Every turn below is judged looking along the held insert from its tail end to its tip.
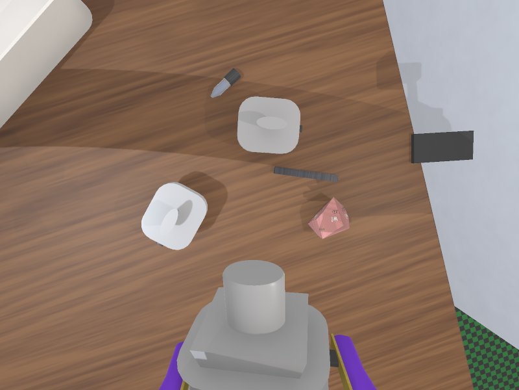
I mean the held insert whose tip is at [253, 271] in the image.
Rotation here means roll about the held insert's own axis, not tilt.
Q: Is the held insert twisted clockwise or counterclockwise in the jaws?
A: Counterclockwise

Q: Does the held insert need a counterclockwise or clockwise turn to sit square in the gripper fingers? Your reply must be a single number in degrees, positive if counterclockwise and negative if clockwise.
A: -10
